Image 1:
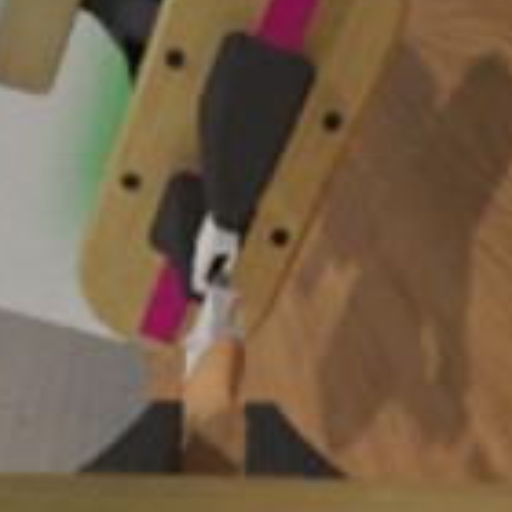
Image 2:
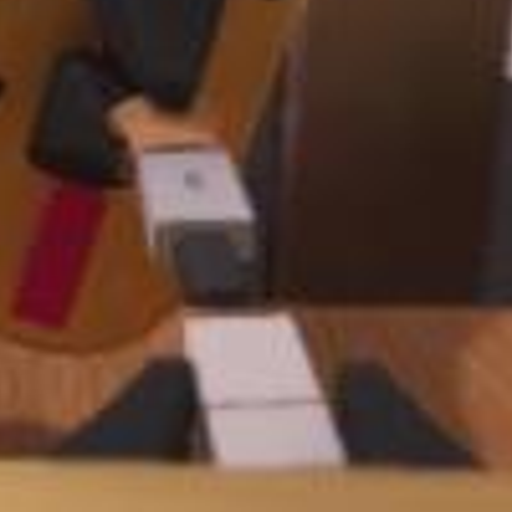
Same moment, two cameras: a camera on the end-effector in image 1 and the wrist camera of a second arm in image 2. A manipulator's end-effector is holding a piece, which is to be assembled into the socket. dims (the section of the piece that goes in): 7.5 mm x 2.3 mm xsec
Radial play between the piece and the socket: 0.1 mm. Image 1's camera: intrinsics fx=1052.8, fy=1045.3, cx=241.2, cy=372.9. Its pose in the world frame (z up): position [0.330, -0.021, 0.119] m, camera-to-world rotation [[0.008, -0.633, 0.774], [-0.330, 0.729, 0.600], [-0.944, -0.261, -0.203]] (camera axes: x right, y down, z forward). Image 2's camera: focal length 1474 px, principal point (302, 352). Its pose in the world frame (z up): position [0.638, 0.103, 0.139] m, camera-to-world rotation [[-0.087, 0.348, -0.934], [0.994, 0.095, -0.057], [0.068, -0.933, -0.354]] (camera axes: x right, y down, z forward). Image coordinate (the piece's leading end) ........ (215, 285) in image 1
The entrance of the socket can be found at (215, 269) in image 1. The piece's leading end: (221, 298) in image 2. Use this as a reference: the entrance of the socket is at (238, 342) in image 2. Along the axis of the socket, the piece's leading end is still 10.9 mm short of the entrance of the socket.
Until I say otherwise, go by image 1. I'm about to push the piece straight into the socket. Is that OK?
Not yet. Shift the piece 0.5 mm away from the viewer. Then push it straight in.
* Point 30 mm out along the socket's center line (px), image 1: (213, 326)
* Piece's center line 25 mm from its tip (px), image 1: (213, 336)
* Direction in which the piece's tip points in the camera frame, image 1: [-0.01, -0.41, 0.91]
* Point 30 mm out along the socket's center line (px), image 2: (207, 236)
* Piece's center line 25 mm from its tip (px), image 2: (197, 218)
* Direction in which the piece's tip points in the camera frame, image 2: [0.17, 0.42, -0.89]
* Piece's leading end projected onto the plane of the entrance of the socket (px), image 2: (233, 341)
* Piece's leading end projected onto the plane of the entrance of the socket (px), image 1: (216, 267)
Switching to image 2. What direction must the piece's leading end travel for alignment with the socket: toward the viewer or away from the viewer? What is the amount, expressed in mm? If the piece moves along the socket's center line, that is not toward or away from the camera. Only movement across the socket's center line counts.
Away, 0.3 mm
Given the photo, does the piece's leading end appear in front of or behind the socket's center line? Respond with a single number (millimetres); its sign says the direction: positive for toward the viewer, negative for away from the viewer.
0.3
